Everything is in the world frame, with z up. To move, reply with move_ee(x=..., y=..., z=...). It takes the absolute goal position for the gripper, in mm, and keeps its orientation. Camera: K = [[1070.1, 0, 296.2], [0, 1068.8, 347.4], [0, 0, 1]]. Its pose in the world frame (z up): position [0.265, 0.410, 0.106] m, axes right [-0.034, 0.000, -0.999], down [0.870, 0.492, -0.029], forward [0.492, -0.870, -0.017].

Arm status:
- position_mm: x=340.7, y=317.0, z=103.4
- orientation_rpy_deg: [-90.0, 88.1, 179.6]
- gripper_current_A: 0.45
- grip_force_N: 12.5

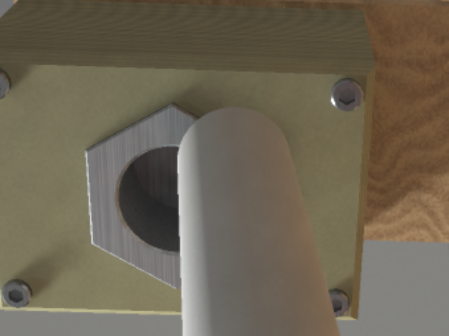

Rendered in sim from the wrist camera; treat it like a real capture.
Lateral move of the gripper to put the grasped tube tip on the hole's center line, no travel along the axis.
move_ee(x=352.9, y=316.9, z=116.2)
